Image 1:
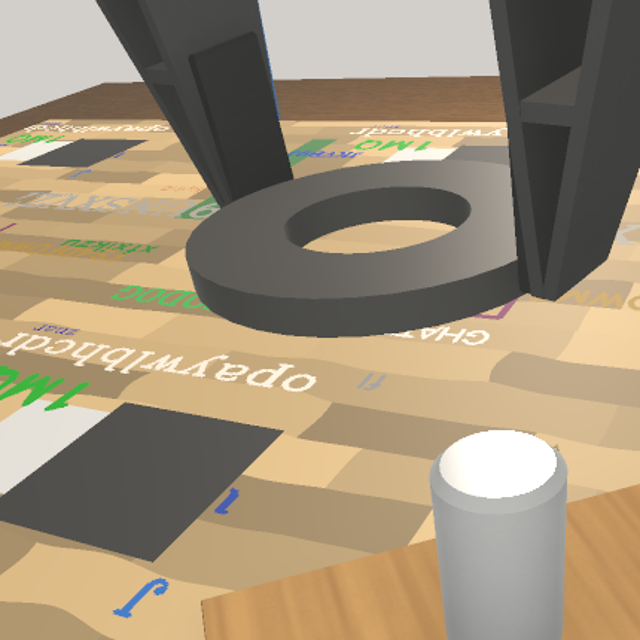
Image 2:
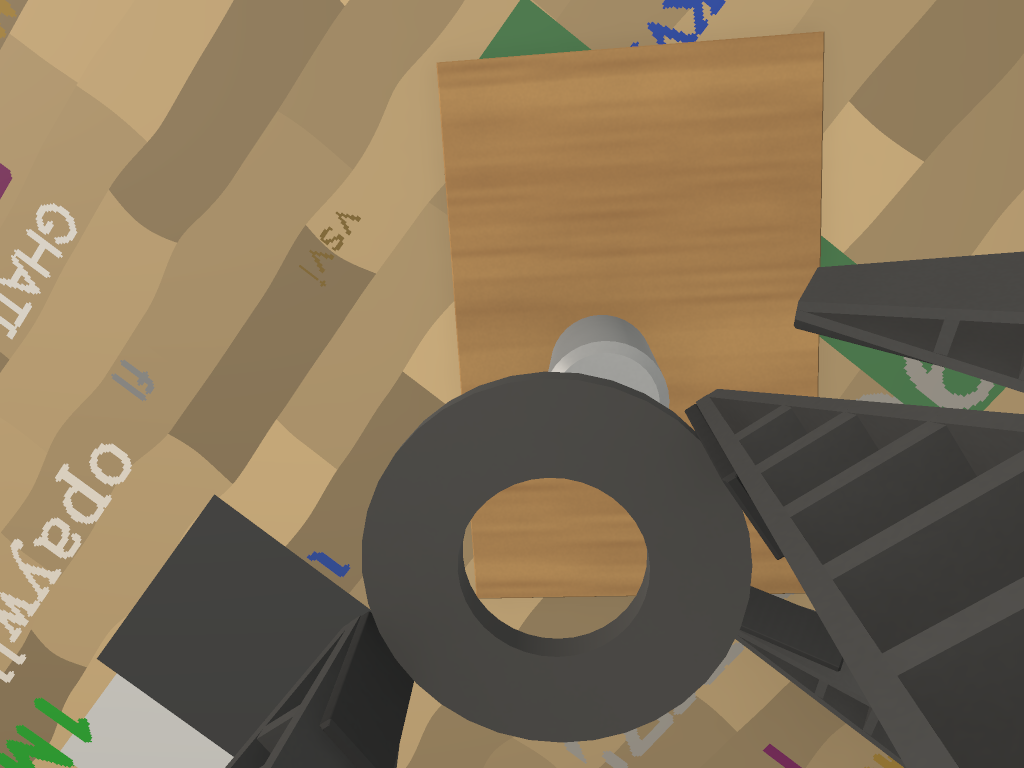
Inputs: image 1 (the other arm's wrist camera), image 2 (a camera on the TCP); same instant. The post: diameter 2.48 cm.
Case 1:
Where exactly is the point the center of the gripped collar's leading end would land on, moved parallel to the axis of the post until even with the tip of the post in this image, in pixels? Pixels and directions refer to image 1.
[406, 453]

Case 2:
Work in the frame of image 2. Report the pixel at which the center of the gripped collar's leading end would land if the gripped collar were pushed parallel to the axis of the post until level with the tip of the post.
[560, 476]

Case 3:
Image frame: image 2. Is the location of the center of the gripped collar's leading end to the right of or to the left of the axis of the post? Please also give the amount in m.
0.009 m left

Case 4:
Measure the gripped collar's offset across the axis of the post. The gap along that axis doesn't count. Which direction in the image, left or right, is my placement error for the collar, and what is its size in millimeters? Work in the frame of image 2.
Left, 9 mm

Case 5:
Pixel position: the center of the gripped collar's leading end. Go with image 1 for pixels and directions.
[381, 252]

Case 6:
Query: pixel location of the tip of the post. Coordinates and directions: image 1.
[497, 462]

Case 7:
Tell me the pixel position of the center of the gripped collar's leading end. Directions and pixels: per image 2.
[554, 554]

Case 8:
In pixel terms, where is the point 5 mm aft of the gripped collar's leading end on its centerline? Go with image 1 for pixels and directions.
[377, 219]

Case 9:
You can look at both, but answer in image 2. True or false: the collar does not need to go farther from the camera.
True

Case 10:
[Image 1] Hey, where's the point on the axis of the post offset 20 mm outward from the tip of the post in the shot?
[493, 361]

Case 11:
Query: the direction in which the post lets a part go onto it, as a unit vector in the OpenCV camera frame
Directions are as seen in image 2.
[0.09, -0.21, 0.97]

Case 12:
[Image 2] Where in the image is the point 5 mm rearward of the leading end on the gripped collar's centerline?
[552, 568]

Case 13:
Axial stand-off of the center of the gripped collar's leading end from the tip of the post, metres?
0.037 m

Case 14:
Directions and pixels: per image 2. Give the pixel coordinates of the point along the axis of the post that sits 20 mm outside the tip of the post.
[609, 433]

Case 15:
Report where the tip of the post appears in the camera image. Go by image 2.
[605, 405]

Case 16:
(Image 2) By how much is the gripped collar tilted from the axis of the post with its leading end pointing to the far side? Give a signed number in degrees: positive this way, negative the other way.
0

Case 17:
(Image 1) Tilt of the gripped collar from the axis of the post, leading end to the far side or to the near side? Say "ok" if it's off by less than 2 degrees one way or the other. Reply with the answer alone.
ok
